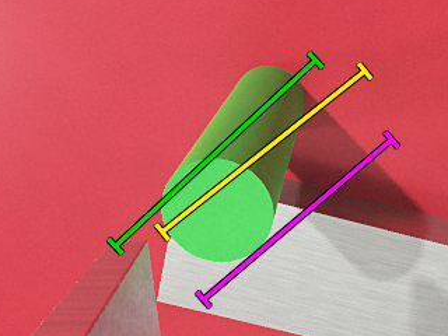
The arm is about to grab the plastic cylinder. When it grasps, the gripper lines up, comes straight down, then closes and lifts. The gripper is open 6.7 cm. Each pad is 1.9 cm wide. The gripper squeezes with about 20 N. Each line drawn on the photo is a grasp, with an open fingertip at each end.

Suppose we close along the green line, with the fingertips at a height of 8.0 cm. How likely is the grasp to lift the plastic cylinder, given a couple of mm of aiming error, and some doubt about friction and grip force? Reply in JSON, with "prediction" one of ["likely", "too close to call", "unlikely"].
{"prediction": "likely"}
